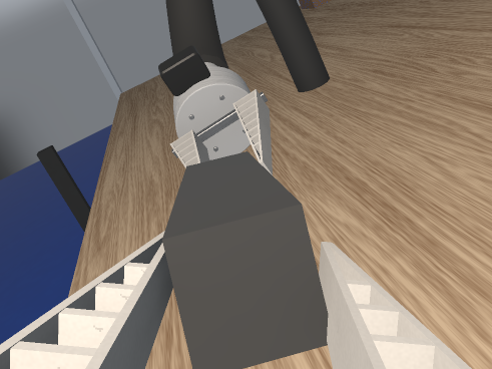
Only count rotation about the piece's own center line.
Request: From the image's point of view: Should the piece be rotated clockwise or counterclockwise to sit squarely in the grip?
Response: Clockwise
